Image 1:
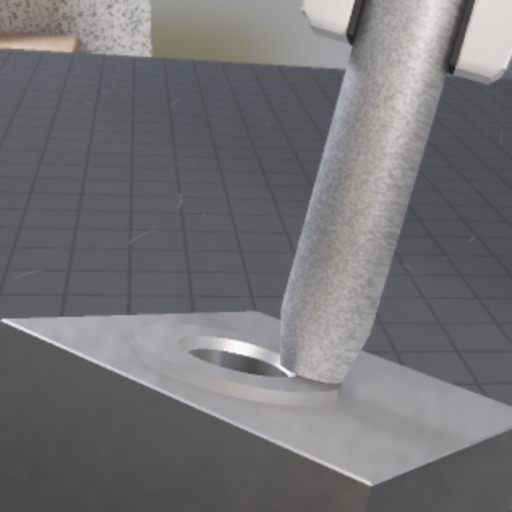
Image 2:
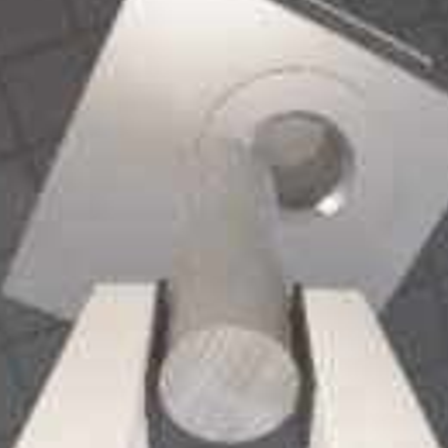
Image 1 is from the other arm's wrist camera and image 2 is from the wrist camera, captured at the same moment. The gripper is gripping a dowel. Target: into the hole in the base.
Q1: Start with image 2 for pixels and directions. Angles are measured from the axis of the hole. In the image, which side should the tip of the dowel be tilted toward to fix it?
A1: Left
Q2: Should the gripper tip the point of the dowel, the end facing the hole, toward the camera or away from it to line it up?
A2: Away from it
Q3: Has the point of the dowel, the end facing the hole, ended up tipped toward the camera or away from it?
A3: Toward the camera
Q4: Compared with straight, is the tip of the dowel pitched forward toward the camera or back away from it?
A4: The tip is pitched forward toward the camera.
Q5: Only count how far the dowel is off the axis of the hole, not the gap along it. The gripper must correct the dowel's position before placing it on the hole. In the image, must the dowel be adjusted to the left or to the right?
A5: To the right
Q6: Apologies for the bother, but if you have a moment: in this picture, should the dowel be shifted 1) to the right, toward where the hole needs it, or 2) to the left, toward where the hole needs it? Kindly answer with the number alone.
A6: 1
